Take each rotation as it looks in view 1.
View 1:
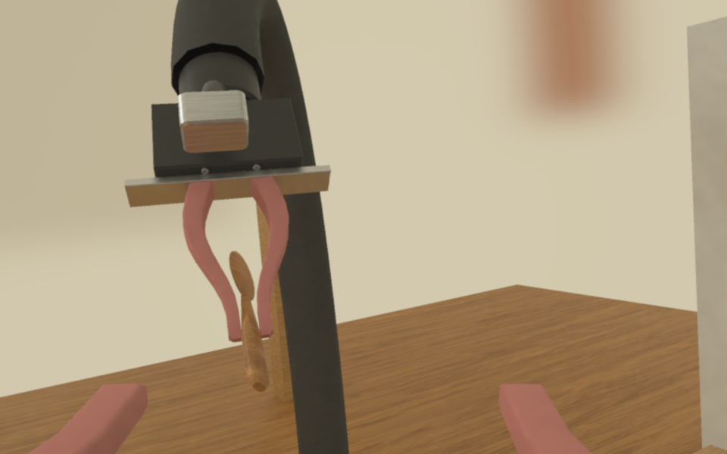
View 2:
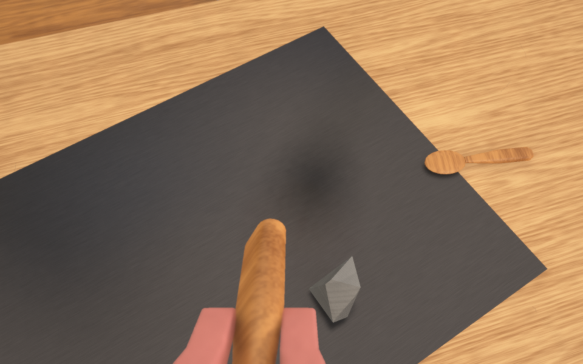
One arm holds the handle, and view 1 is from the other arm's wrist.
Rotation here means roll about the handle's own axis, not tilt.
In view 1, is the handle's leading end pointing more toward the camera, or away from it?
toward
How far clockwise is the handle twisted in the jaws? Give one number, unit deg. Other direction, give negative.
-30
